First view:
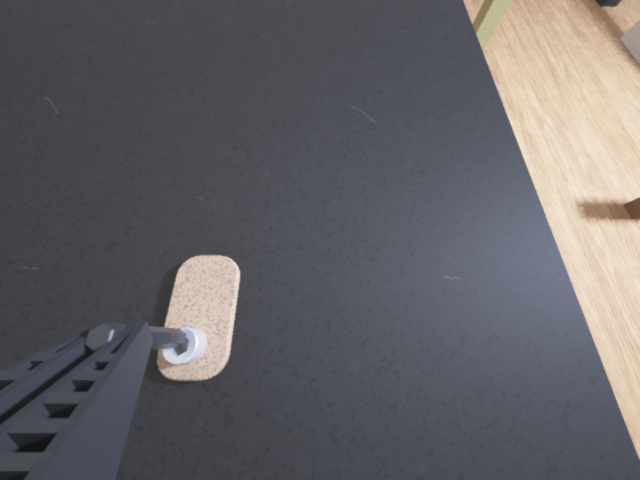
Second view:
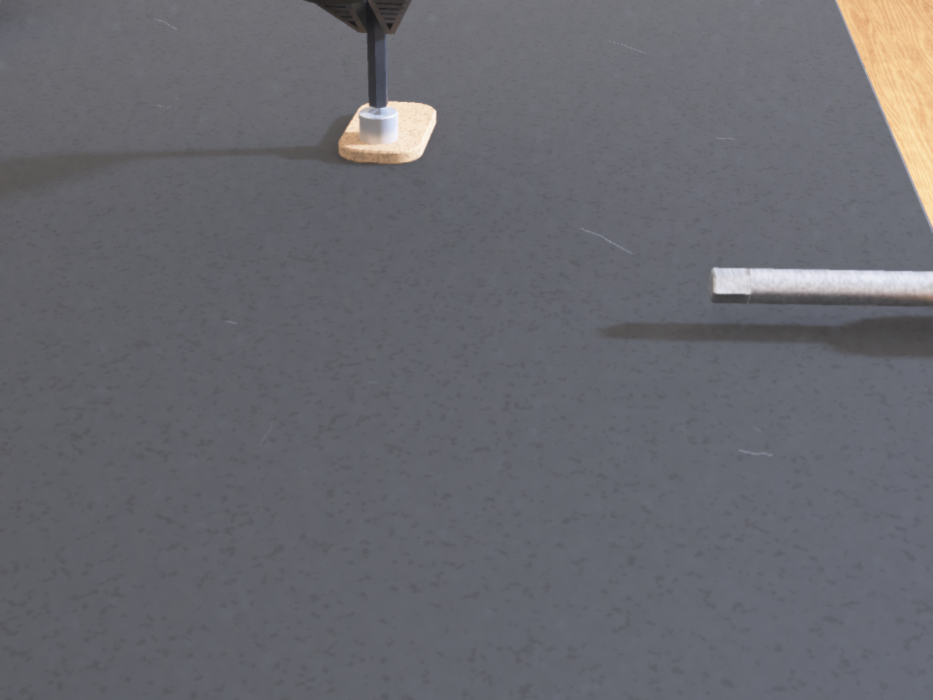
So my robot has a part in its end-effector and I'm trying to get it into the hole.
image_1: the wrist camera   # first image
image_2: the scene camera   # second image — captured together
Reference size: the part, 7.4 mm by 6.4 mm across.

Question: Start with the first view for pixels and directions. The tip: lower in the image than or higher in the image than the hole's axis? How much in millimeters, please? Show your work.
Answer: Tip at [178, 338], hole at [179, 345]
Gap along the axis ≈ 1.4 mm
Pushed straight in, it lands at [179, 338]
Its miss has a component of 7.1 px toward the top of the picture
Scale that way ≈ 2.68 px/mm
Offset = 7.1 / 2.68 = 2.6 mm
Final answer: higher, 2.6 mm
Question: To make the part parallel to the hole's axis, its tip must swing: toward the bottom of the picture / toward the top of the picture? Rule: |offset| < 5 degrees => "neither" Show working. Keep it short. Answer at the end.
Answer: Tip at [178, 338]
30 mm back along its center line: [124, 337]
If it were straight, that would be at [125, 337]
The difference has a component of 0.0 px toward the top of the picture
At about 3.8 px/mm, that's 0.0 / 3.8 = 0.0 mm
Its back end leans asin(0.0 / 30) = 0° that way
Final answer: neither
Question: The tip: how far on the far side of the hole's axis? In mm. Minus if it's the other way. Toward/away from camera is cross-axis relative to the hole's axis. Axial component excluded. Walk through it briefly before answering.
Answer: The first view: tip at [178, 338], hole at [179, 345]
The second view: tip at [378, 105], hole at [378, 111]
Let g be the gap along the axis, d the offset away from the first view's camera, and s the offset downward in the first view
s ≈ -2.7 mm
In the first view it looks 0.9 mm out along the axis: 0.45 g + 0.89 d + 0.02 s = 0.9
In the second view it looks 2.1 mm out along the axis: 0.95 g + 0.06 d - 0.31 s = 2.1
Solving: g = 1.3 mm, d = 0.4 mm
Final answer: 0.4
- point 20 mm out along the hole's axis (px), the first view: [148, 346]
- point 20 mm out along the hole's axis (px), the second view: [377, 57]
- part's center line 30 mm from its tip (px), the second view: [376, 23]
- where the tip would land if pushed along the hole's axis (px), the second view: [378, 109]
